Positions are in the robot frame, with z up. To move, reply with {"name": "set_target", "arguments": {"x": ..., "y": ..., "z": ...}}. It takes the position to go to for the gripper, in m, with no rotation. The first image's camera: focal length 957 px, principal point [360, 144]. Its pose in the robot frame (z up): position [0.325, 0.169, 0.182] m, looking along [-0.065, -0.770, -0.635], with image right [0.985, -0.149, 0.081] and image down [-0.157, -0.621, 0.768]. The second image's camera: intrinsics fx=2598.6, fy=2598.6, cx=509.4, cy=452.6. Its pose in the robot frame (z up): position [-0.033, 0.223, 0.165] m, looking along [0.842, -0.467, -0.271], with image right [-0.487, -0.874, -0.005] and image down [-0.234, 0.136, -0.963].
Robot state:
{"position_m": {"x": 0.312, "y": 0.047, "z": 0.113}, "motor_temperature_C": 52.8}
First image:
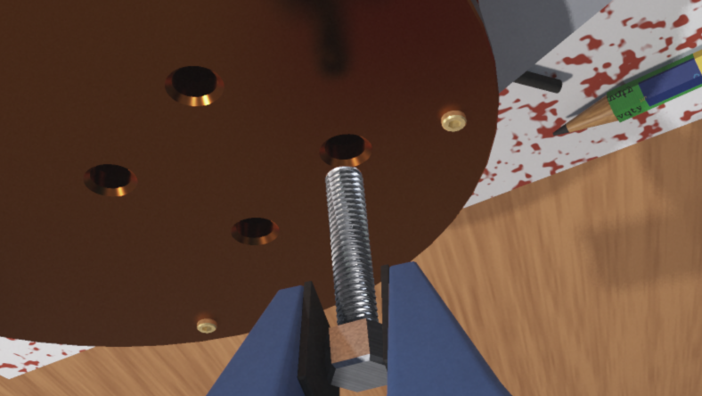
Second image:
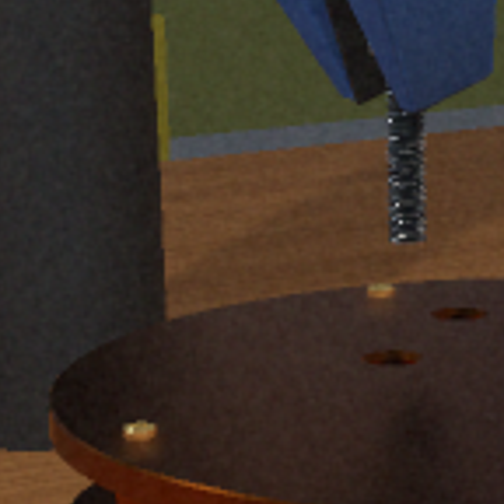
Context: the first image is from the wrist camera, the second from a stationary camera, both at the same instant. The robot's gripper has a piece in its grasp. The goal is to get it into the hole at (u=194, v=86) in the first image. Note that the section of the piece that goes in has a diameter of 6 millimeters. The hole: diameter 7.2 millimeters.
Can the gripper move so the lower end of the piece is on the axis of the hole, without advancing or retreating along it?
{"name": "set_target", "arguments": {"x": 0.291, "y": 0.060, "z": 0.113}}
